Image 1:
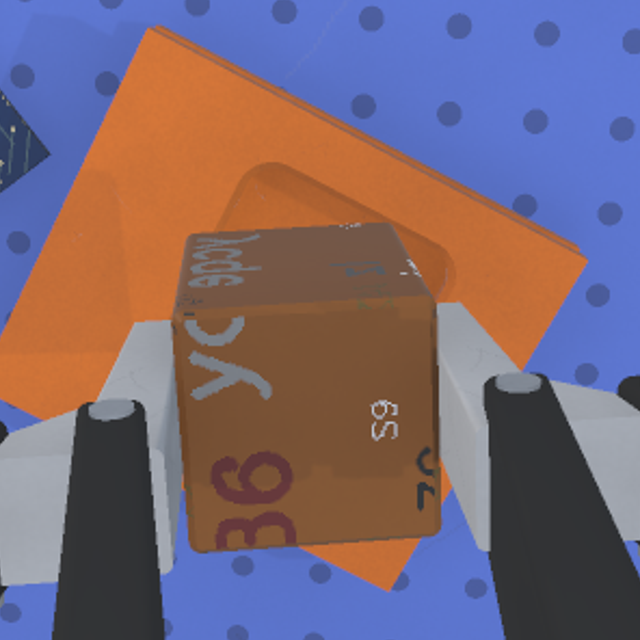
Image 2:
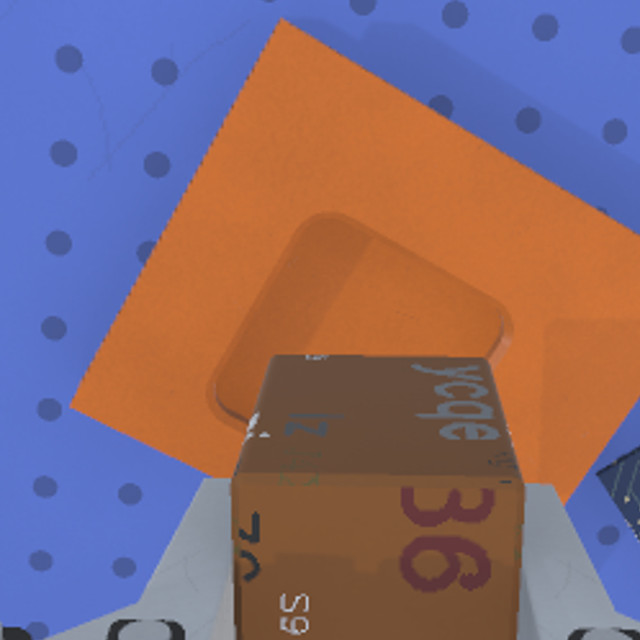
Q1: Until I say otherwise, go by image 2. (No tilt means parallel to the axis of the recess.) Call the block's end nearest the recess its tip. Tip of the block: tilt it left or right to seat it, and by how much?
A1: Left by 6°

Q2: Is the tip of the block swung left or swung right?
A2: It's swung right.

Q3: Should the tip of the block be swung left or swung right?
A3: It should be swung left.

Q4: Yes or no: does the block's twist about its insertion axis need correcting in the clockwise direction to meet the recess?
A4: Yes

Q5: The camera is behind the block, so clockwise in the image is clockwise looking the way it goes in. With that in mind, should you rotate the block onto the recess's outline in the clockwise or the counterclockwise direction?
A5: Rotate it in the clockwise direction.

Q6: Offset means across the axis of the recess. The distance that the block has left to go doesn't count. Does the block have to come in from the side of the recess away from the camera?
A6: Yes

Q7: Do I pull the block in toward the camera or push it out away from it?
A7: Pull it in toward the camera, 4.6 mm.

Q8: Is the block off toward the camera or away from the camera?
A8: away from the camera

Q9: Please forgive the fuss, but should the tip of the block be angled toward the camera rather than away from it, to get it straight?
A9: Yes

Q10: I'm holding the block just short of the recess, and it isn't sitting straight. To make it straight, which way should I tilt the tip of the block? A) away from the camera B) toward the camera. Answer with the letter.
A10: B
